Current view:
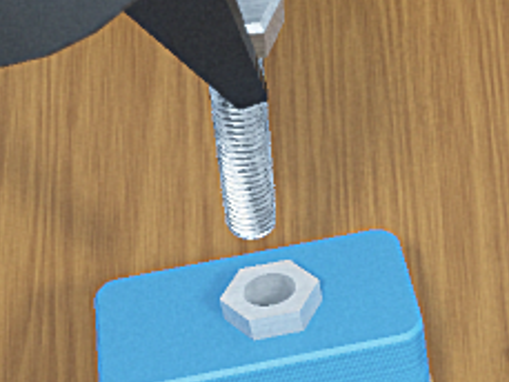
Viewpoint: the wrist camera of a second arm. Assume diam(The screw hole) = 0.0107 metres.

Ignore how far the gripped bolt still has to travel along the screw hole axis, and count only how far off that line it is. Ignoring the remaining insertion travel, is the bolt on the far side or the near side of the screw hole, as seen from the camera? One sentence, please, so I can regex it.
It is on the far side.
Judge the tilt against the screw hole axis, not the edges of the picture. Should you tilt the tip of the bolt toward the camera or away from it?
toward
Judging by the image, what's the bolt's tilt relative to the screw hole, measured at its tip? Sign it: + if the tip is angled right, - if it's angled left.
-4°
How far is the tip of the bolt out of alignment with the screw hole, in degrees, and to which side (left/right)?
4 degrees, left
